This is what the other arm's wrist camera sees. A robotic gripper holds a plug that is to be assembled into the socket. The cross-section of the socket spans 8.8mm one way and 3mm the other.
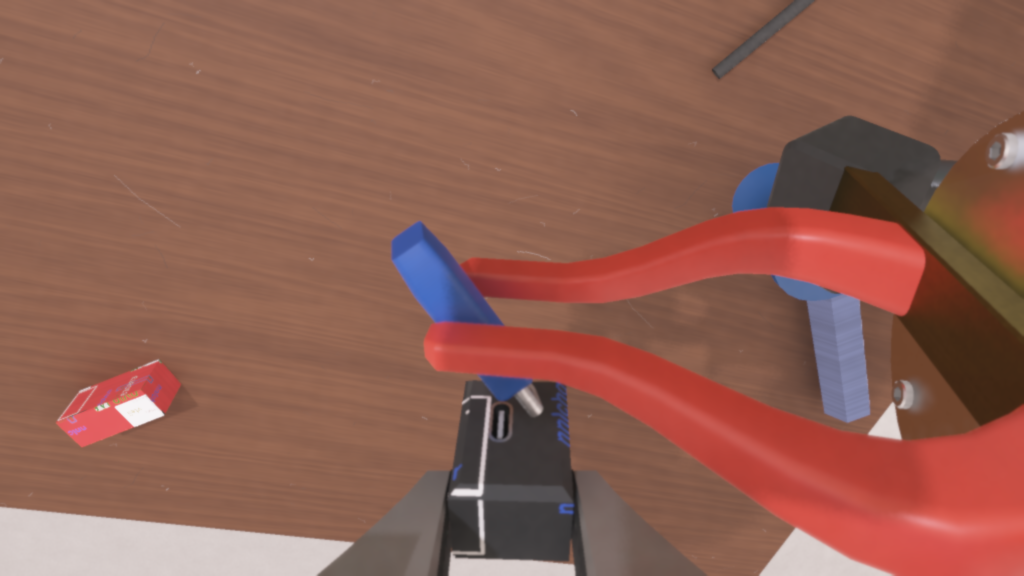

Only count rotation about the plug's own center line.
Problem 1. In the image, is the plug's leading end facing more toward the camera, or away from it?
Away
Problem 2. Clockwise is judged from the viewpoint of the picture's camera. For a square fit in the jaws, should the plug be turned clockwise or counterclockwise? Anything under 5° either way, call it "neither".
Clockwise
